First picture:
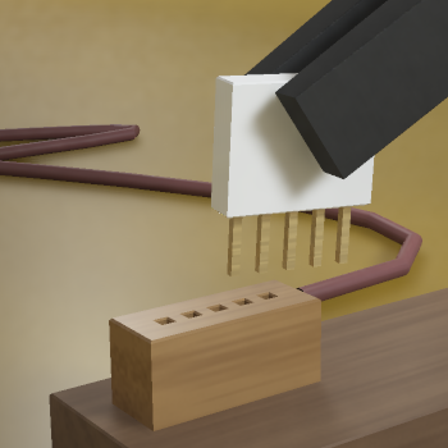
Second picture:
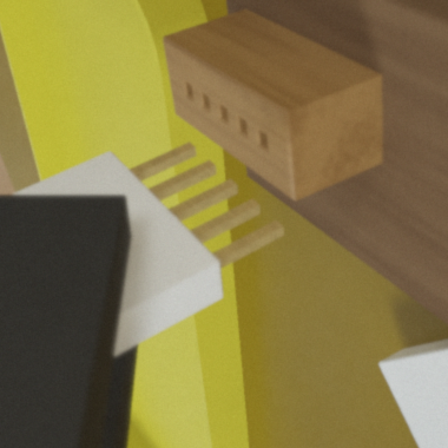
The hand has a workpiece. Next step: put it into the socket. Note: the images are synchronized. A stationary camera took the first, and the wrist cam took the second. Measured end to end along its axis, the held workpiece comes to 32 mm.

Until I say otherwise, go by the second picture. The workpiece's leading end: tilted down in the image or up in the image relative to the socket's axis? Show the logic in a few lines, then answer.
Leading end at x=234, y=186
10 mm back along its center line: x=169, y=217
If it were straight, that would be at x=167, y=213
The difference has a component of 4.2 px down in the image
At about 7.88 px/mm, that's 4.2 / 7.88 = 0.5 mm
Its tail end leans asin(0.5 / 10) = 3° that way, so its leading end points up in the image
So: up
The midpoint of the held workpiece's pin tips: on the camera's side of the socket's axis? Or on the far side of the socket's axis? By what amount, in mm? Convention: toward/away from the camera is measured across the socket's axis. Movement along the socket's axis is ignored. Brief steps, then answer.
The second picture: leading end at x=234, y=186, socket at x=222, y=114
The first picture: leading end at x=288, y=268, socket at x=217, y=308
Let g be the gap along the axis, d the offset away from the second picture's camera, and s the offset downward in the second picture
s ≈ 9.6 mm
In the second picture it looks 1.9 mm out along the axis: 0.91 g + 0.41 d - 0.02 s = 1.9
In the first picture it looks 6.4 mm out along the axis: 0.94 g - 0.31 d - 0.14 s = 6.4
Solving: g = 5.7 mm, d = -7.6 mm
So: camera's side, 7.6 mm
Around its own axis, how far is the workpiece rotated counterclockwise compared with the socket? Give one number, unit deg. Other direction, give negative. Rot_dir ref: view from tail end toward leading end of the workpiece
-9
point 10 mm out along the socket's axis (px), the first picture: x=216, y=249
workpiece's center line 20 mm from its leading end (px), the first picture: x=295, y=151
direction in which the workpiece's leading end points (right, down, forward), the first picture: [-0.05, 0.95, 0.29]
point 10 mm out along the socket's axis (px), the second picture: x=160, y=137
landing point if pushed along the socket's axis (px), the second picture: x=270, y=171
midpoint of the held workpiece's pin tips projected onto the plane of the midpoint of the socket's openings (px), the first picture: x=288, y=300
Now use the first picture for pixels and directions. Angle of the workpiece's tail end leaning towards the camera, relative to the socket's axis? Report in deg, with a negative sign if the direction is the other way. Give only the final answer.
1
